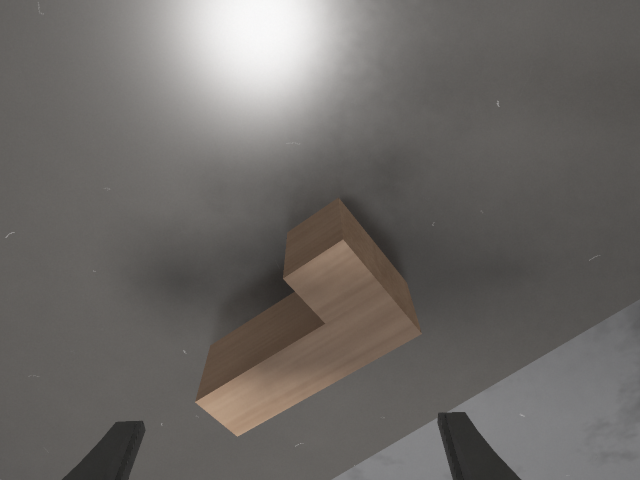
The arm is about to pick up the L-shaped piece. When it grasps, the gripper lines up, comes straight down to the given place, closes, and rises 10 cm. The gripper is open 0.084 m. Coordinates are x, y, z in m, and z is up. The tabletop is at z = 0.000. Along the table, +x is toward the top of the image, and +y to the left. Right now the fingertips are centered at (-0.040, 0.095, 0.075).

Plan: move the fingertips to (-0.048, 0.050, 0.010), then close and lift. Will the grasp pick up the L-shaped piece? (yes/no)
no

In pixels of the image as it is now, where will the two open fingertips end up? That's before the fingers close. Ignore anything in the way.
(303, 308) and (508, 303)

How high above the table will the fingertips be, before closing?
0.010 m

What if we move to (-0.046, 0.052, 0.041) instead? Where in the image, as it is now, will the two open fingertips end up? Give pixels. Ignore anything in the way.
(296, 356) and (534, 349)

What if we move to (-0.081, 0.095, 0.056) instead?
(180, 459) and (412, 453)

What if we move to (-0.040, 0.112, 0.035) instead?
(131, 333) and (366, 327)

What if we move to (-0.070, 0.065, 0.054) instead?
(260, 434) and (496, 428)

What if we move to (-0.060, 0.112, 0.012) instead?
(155, 335) and (356, 330)

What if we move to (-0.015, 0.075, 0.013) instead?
(235, 241) and (460, 235)

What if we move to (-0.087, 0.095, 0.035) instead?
(194, 425) and (402, 419)

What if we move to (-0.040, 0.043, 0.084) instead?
(324, 448) and (632, 440)
